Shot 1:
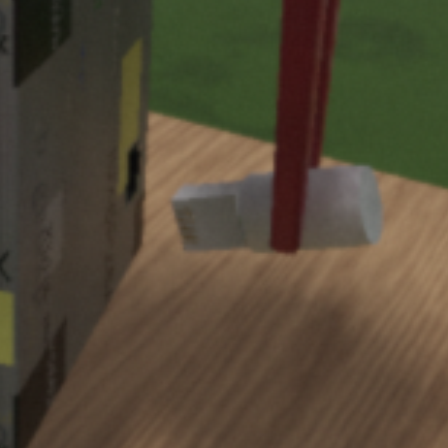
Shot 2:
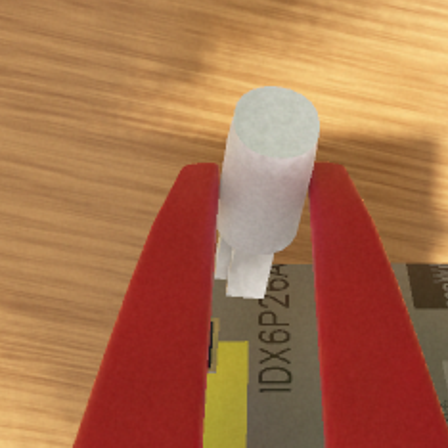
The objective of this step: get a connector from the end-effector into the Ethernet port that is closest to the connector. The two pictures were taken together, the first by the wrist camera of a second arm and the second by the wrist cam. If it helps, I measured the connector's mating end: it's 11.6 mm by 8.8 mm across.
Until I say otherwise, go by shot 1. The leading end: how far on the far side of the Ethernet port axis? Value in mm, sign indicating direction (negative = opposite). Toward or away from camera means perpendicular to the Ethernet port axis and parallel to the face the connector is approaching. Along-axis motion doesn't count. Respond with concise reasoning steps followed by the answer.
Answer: Shot 1: leading end at (182, 218), Ethernet port at (132, 172)
Shot 2: leading end at (245, 269), Ethernet port at (191, 344)
Let g be the gap along the axis, d the offset away from shot 1's camera, and s the offset downward in shot 1
s ≈ 7.7 mm
In shot 1 it looks 11.6 mm out along the axis: 0.97 g + 0.24 d = 11.6
In shot 2 it looks 9.9 mm across the axis (right is positive): -0.84 d + 0.55 s = 9.9
Solving: g = 13.6 mm, d = -6.7 mm
Final answer: -6.7
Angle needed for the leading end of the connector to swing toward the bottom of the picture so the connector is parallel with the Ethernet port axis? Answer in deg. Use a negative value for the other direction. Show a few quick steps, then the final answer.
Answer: Leading end at (182, 218)
30 mm back along its center line: (323, 208)
If it were straight, that would be at (330, 242)
The difference has a component of 32.7 px toward the top of the picture
At about 5.2 px/mm, that's 32.7 / 5.2 = 6.3 mm
Its tail end leans asin(6.3 / 30) = 12° that way, so its leading end points toward the bottom of the picture
Final answer: -12
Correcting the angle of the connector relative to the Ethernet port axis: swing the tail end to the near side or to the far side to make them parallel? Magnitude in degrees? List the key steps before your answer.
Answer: If it were straight, the connector would be seen about 79° from end-on
It's seen about 64° from end-on
Its tail end leans 79 - 64 = 15° to the near side, so its leading end points to the far side
Final answer: Far side, 15°
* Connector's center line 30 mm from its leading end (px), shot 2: (268, 160)
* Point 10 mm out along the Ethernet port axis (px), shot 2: (190, 299)
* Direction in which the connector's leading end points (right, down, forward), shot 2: [-0.15, 0.74, 0.65]
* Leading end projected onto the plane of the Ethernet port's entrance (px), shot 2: (246, 331)
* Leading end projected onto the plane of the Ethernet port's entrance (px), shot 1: (118, 208)
